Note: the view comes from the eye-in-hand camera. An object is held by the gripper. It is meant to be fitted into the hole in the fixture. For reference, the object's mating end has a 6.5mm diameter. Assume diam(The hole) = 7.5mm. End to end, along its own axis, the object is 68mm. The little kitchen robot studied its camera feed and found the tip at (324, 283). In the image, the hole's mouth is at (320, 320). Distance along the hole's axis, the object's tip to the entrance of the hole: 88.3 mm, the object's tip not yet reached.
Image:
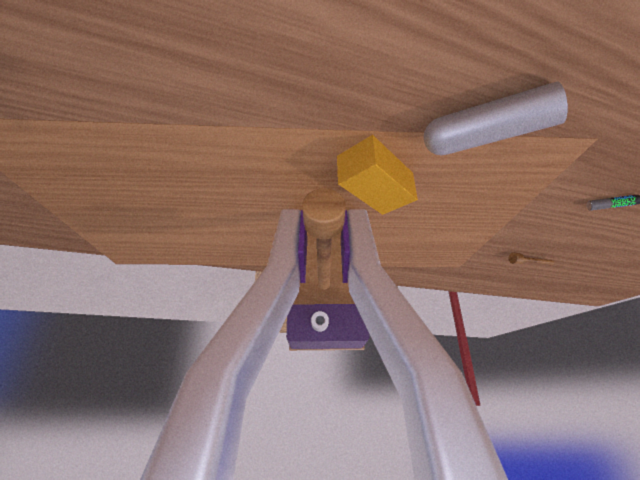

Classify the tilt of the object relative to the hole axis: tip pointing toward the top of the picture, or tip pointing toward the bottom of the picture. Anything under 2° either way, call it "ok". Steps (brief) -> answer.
Tip at (324, 283)
50 mm back along its center line: (324, 231)
If it were straight, that would be at (326, 241)
The difference has a component of 9.9 px toward the top of the picture
At about 2.17 px/mm, that's 9.9 / 2.17 = 4.6 mm
Its tail end leans asin(4.6 / 50) = 5° that way, so its tip points toward the bottom of the picture
Answer: Down
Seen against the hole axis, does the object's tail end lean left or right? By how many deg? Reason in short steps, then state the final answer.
Tip at (324, 283)
50 mm back along its center line: (324, 231)
If it were straight, that would be at (326, 241)
The difference has a component of 2.5 px left
At about 2.46 px/mm, that's 2.5 / 2.46 = 1.0 mm
Its tail end leans asin(1.0 / 50) = 1° that way, so its tip points right
Answer: 1° left
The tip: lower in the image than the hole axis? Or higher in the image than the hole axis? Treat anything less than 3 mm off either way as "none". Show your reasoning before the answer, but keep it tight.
Tip at (324, 283), hole at (320, 320)
Gap along the axis ≈ 88.3 mm
Pushed straight in, it lands at (321, 323)
Its miss has a component of 3.0 px toward the bottom of the picture
Scale that way ≈ 1.3 px/mm
Offset = 3.0 / 1.3 = 2.3 mm
Answer: none
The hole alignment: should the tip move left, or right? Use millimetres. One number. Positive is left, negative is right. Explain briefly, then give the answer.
Tip at (324, 283), hole at (320, 320)
Gap along the axis ≈ 88.3 mm
Pushed straight in, it lands at (321, 323)
Its miss has a component of 1.7 px right
Scale that way ≈ 1.3 px/mm
Offset = 1.7 / 1.3 = 1.3 mm
Answer: 1.3
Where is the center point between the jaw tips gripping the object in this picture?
(324, 225)
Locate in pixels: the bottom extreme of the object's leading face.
(324, 289)
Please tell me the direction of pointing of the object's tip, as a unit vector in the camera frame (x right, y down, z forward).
[0.00, 0.54, 0.84]
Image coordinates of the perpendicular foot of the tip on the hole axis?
(321, 279)
